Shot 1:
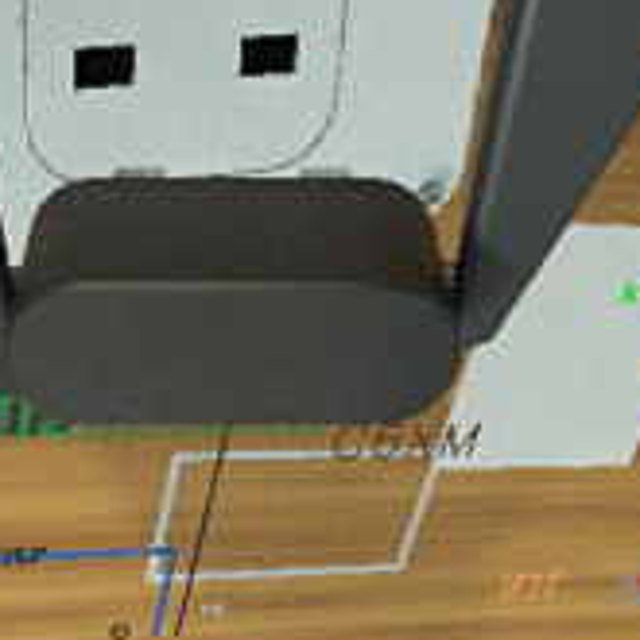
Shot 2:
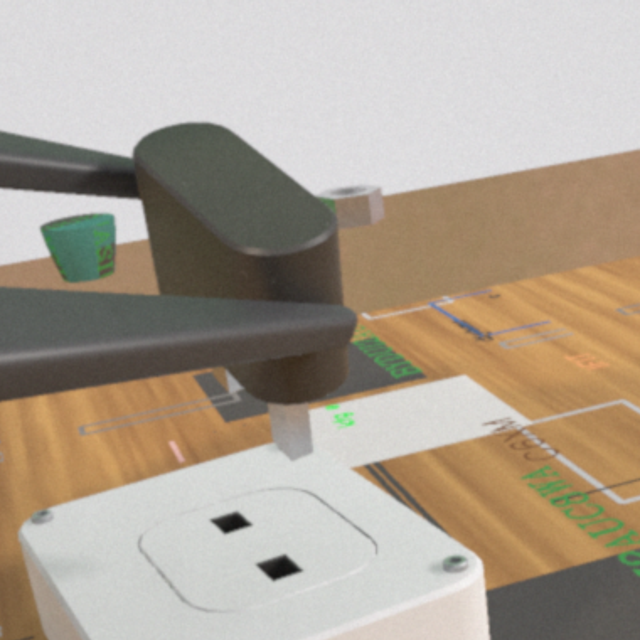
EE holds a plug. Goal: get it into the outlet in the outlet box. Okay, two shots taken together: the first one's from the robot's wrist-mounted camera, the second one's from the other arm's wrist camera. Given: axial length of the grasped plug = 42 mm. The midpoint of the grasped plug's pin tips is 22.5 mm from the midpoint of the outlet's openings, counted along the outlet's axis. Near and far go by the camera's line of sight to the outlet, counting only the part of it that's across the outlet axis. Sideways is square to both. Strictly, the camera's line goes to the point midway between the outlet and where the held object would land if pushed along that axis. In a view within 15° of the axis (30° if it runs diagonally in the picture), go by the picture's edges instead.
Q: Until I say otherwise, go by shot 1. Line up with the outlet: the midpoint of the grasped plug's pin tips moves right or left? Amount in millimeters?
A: 2.8 mm right
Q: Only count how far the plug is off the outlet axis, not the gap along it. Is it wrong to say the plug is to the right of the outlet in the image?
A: Yes
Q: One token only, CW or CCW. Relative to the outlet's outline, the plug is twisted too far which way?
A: CCW
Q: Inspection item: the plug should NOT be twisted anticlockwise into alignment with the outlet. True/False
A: True
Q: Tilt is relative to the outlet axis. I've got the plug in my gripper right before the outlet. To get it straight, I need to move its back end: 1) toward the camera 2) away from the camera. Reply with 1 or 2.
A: 2
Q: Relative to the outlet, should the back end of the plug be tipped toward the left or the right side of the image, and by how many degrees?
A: Toward the right side, 11.8 degrees
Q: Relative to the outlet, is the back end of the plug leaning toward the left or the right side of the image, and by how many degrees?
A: Toward the left side, 11.8 degrees
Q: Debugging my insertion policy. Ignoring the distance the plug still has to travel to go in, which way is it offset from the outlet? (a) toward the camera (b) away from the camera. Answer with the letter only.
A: b
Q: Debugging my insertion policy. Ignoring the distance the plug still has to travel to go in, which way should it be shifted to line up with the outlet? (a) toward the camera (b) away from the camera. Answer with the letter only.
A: a
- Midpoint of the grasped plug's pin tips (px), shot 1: (232, 181)
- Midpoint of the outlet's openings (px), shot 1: (187, 61)
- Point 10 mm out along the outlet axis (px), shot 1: (208, 95)
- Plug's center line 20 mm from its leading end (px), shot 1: (232, 256)
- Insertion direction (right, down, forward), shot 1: [-0.28, -0.65, 0.70]
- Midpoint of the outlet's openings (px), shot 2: (254, 544)
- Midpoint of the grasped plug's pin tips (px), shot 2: (261, 414)
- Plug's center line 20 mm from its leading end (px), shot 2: (247, 312)
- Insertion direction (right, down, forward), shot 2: [0.11, 0.90, 0.42]
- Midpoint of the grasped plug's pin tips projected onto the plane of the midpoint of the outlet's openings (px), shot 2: (281, 535)
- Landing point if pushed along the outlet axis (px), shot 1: (184, 98)
